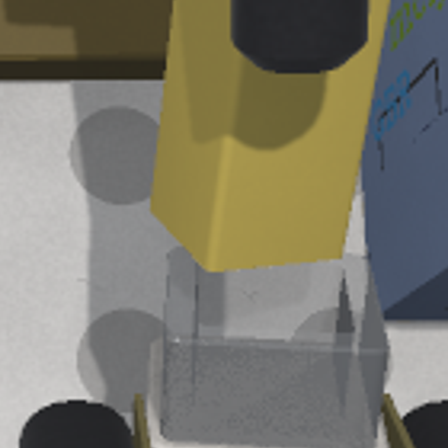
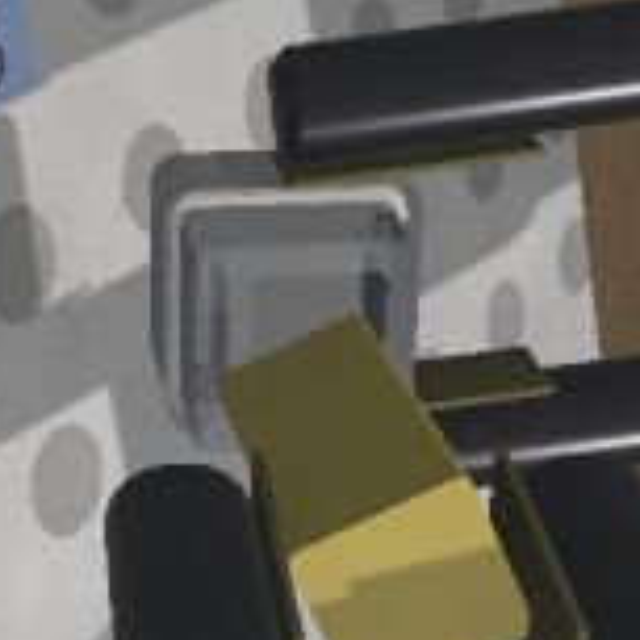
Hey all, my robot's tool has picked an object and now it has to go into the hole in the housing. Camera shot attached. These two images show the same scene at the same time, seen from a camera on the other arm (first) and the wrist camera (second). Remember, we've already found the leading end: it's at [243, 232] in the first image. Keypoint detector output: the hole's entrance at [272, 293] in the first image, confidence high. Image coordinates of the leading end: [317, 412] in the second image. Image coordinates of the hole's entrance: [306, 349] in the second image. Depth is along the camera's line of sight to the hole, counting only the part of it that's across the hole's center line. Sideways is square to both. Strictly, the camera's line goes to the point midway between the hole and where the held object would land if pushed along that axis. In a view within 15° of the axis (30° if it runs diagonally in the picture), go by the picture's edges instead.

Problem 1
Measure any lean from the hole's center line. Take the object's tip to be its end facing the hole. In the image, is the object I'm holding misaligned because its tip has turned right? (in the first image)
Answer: No
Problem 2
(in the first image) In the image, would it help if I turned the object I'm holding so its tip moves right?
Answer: Yes
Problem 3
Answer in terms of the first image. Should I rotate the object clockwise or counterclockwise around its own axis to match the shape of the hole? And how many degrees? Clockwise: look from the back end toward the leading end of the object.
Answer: Clockwise, 24°
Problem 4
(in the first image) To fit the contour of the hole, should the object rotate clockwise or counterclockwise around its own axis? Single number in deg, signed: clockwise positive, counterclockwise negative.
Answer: 24
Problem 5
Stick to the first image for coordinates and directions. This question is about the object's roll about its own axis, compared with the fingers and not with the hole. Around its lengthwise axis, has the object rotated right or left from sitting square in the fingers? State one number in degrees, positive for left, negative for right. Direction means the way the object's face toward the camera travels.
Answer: -25
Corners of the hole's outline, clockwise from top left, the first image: [197, 257], [341, 264], [355, 333], [198, 325]
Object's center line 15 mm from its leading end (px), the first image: [263, 97]
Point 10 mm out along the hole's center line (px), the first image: [281, 208]
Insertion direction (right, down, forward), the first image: [0.00, 0.88, 0.48]
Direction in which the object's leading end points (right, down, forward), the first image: [-0.06, 0.87, 0.48]
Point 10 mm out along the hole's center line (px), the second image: [326, 390]
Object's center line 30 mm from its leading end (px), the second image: [386, 544]
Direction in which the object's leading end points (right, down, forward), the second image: [-0.07, -0.34, 0.94]
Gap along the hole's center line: 7.0 mm
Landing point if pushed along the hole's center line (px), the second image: [304, 382]
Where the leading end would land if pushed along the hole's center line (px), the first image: [238, 291]
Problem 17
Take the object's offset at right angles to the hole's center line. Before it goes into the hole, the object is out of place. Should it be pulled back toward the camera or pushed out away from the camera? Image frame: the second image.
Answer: Pulled back
